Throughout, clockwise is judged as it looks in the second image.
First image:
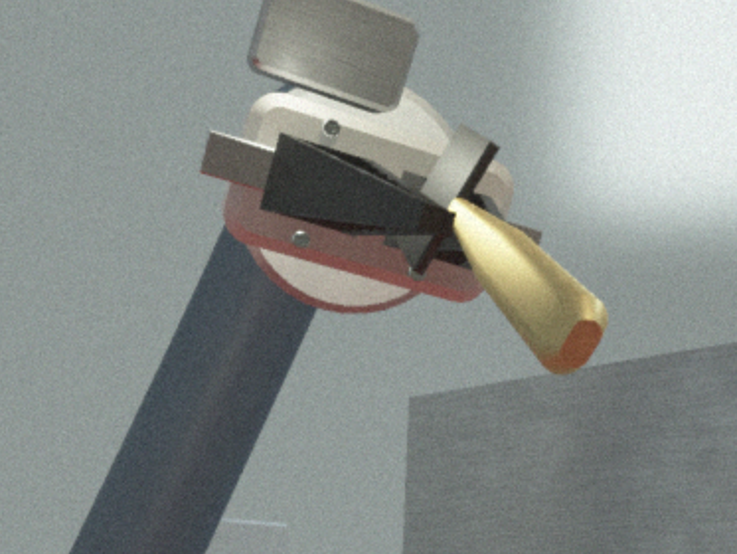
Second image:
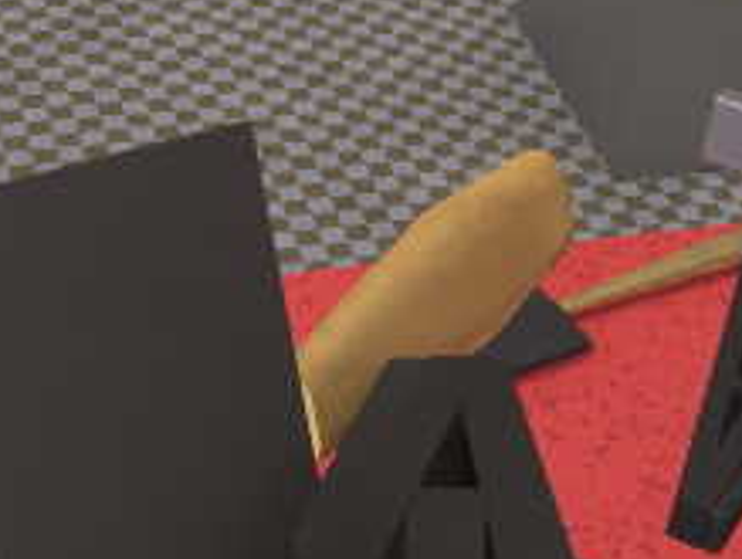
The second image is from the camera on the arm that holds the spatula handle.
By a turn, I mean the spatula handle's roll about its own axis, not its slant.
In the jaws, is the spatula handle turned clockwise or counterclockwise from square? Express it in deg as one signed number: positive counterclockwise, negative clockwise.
13.9

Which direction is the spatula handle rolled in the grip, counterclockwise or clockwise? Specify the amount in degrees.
Counterclockwise, 13.9 deg
